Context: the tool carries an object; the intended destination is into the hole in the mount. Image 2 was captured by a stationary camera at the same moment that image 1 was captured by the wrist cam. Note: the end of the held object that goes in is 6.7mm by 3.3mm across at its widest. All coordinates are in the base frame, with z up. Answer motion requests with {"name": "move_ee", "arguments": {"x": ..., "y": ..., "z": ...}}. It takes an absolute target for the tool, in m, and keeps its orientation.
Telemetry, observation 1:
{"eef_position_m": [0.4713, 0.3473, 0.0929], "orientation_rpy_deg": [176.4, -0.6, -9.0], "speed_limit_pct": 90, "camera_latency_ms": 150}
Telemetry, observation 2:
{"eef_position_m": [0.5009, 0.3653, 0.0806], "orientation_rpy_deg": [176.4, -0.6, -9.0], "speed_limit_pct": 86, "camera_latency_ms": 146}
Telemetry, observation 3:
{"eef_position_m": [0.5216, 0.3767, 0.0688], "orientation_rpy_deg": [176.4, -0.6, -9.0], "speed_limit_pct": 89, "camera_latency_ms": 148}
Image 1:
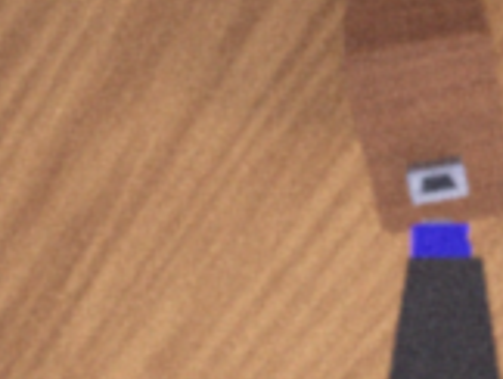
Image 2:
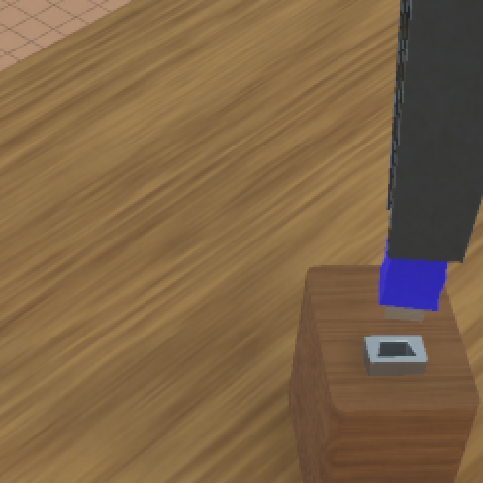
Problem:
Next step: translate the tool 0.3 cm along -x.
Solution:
{"name": "move_ee", "arguments": {"x": 0.5186, "y": 0.3767, "z": 0.0688}}
